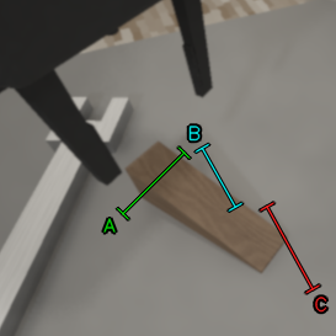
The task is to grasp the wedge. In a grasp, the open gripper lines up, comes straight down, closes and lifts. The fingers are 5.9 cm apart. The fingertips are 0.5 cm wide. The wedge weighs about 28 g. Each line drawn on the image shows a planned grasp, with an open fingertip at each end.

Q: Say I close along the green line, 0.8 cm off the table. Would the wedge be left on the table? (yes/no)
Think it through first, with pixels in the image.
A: Open fingertips: [122, 213] and [184, 152]
Way in: clear.
The fingers overlap it by 2.3 cm from their tips.
Width at the pads: 2.7 cm
Once gripped, the pads press on it head-on.
Weight: about 28 g
Center of mass: [192, 198], 3.3 cm horizontally from the middle of where it's gripped
The pads can hold that.
Answer: no
